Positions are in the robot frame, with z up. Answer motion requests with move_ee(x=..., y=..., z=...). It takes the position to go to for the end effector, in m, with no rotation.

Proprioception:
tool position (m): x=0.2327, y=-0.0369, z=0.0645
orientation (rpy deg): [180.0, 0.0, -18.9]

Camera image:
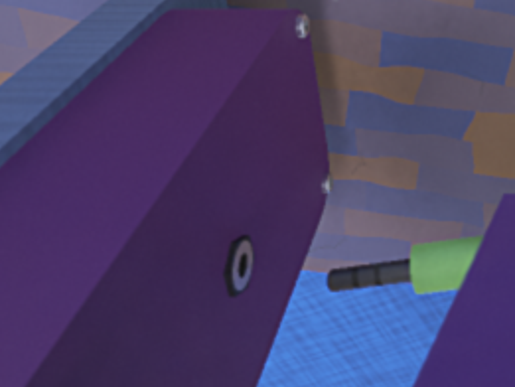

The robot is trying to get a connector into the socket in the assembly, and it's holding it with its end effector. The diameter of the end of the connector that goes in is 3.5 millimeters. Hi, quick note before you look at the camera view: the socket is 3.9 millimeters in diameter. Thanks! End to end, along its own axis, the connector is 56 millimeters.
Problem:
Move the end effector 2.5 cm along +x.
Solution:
move_ee(x=0.2577, y=-0.0369, z=0.0645)
